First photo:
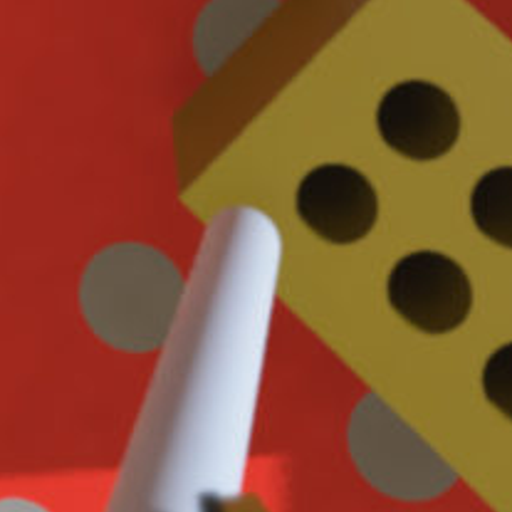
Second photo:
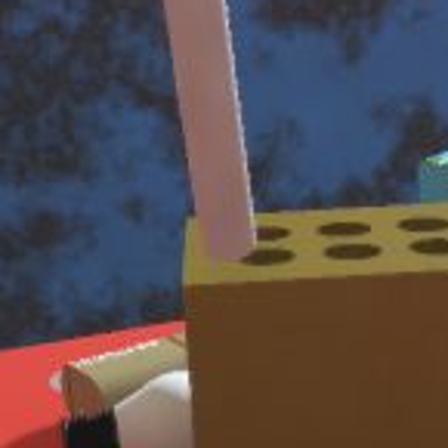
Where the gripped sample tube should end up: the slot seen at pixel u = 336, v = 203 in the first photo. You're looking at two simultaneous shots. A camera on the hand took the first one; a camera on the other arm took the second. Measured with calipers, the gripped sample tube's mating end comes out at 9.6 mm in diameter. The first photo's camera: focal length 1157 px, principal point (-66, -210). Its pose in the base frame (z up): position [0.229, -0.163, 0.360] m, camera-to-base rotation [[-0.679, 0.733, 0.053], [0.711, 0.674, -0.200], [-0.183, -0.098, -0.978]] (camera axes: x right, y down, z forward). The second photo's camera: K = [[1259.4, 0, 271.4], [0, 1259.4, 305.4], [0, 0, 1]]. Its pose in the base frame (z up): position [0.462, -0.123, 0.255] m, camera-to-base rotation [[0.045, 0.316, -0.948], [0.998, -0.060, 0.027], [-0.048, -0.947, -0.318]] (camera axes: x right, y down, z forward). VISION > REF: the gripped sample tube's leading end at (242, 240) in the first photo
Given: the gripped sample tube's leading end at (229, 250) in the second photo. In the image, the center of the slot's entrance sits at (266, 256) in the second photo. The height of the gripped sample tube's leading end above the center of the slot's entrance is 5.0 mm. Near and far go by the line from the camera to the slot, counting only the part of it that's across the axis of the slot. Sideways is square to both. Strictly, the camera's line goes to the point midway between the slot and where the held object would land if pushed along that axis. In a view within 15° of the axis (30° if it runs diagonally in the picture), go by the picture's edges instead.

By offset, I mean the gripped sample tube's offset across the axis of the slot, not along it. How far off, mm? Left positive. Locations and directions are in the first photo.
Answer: 13 mm
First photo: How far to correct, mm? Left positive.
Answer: -13 mm
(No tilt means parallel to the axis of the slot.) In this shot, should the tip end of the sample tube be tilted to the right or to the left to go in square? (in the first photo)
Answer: It should be tilted to the left.
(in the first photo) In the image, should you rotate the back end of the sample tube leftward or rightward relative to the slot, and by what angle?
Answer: Rightward, 10°
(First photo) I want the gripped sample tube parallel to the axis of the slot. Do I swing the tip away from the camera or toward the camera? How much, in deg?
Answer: 0 degrees
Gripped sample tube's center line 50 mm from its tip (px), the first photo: (194, 423)
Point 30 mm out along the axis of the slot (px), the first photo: (379, 272)
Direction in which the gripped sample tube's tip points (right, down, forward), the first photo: [0.34, 0.03, 0.94]
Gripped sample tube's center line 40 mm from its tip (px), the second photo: (197, 22)
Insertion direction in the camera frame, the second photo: [0.05, 0.95, 0.32]
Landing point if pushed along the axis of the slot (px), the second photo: (231, 277)
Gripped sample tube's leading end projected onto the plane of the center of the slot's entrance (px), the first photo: (240, 229)
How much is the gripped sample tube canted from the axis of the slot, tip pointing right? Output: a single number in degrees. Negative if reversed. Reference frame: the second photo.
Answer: +4
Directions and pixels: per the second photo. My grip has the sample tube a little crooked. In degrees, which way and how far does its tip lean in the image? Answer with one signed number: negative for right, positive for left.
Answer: -4°
